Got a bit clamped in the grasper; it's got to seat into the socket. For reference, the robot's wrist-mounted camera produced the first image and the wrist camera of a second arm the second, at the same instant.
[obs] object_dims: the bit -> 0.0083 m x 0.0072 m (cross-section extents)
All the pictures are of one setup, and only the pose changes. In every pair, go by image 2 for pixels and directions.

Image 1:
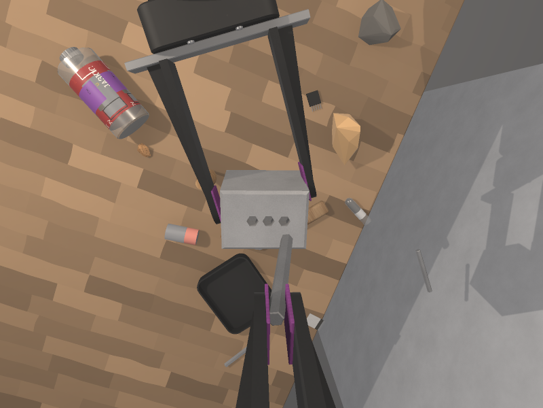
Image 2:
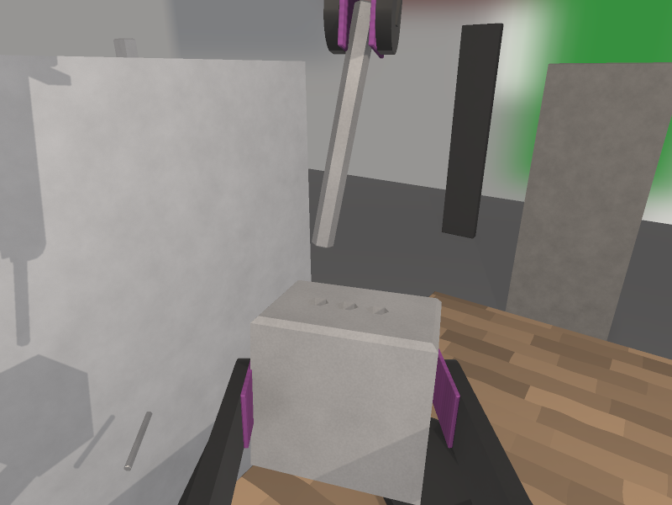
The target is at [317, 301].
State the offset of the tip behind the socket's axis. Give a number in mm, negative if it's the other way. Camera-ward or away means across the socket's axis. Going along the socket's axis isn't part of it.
3.8
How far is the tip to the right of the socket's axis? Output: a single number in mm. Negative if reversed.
0.9
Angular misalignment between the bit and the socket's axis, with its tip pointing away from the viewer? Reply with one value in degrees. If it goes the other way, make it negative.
1.8
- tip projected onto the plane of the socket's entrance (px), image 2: [320, 298]

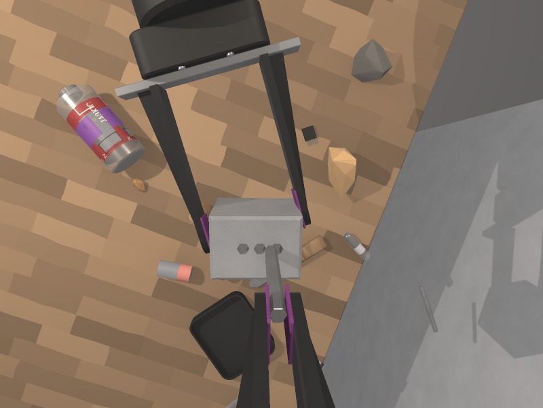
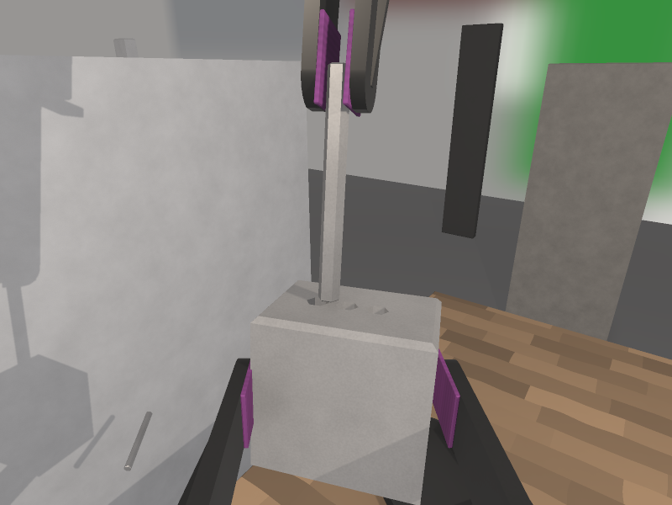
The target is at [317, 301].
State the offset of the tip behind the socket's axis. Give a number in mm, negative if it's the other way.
-0.8
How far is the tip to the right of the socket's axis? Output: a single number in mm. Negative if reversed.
4.1
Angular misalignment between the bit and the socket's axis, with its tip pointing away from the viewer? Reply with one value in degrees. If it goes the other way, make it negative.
0.0
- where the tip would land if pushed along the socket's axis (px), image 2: [328, 302]
